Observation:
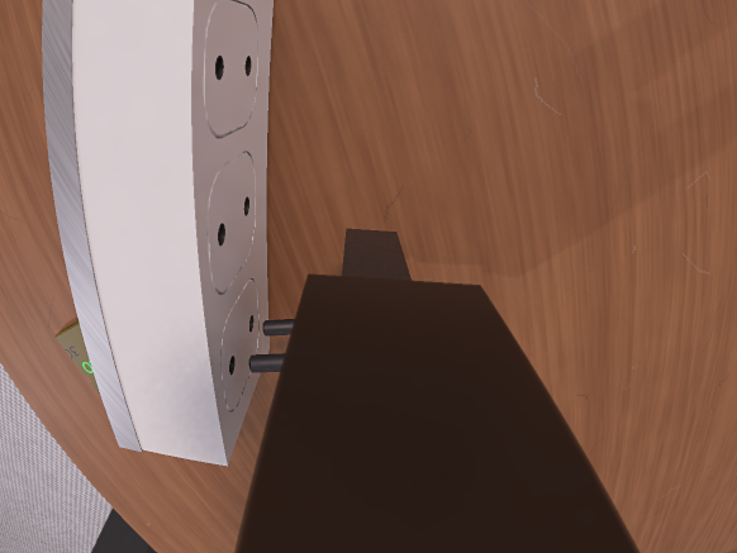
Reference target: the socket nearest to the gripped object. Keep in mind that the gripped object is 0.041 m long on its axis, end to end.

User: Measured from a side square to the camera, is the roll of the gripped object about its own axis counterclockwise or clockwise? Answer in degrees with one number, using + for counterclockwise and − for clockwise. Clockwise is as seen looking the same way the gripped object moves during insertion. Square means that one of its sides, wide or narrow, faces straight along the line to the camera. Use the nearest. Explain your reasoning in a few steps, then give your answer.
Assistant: Across its tip, its midline runs from (256,337) to (259,351)
Square to the camera, that would run from (257,336) to (258,353)
So it's rolled about 28° counterclockwise
=> 28
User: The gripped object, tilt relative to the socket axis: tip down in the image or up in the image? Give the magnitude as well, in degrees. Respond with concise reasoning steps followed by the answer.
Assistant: Tip at (257,344)
10 mm back along its center line: (295,342)
If it were straight, that would be at (295,349)
The difference has a component of 6.0 px up in the image
At about 3.91 px/mm, that's 6.0 / 3.91 = 1.5 mm
Its back end leans asin(1.5 / 10) = 9° that way, so its tip points down in the image
=> down, 9 degrees
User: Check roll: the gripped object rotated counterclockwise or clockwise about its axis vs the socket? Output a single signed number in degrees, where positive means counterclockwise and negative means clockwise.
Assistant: -6
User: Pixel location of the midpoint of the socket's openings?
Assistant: (242,343)
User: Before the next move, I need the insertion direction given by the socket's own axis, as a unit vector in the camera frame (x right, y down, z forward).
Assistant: [-1.00, -0.09, -0.01]
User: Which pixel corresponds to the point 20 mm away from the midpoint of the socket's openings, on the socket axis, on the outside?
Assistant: (318,351)
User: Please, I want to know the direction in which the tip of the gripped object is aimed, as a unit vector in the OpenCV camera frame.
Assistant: [-1.00, 0.07, -0.01]
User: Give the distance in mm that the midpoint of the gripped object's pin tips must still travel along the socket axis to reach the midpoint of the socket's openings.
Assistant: 4.2 mm
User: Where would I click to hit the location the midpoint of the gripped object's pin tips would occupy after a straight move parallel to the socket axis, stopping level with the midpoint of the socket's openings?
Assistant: (242,343)
